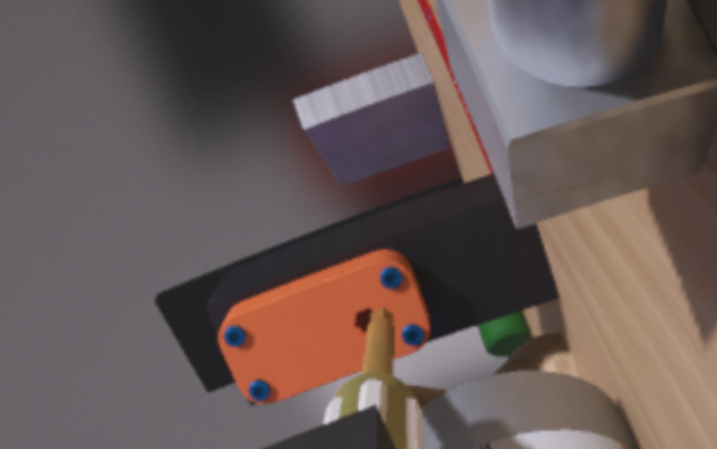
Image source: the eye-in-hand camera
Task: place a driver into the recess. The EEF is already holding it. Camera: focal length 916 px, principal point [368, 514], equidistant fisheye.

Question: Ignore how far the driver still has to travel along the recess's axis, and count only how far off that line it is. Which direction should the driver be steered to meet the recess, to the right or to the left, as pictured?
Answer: It should be steered to the left.
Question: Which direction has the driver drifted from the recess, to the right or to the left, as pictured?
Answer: It has drifted to the right.
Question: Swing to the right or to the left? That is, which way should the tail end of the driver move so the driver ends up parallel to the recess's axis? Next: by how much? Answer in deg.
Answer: 1.9° right
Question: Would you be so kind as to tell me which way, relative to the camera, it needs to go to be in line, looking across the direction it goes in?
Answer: Away from the camera
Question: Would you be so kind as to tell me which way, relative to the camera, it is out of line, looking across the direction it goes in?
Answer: Toward the camera
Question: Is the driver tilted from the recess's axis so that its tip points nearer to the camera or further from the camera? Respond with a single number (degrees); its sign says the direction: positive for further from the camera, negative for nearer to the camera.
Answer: 1.2
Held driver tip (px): [382, 319]
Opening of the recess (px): [367, 321]
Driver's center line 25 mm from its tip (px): [380, 347]
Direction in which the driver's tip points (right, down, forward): [0.03, -0.46, 0.89]
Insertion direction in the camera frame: [0.00, -0.48, 0.88]
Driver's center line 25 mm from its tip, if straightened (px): [383, 350]
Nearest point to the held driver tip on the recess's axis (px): [367, 340]
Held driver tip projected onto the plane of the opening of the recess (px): [381, 301]
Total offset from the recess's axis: 6.7 mm
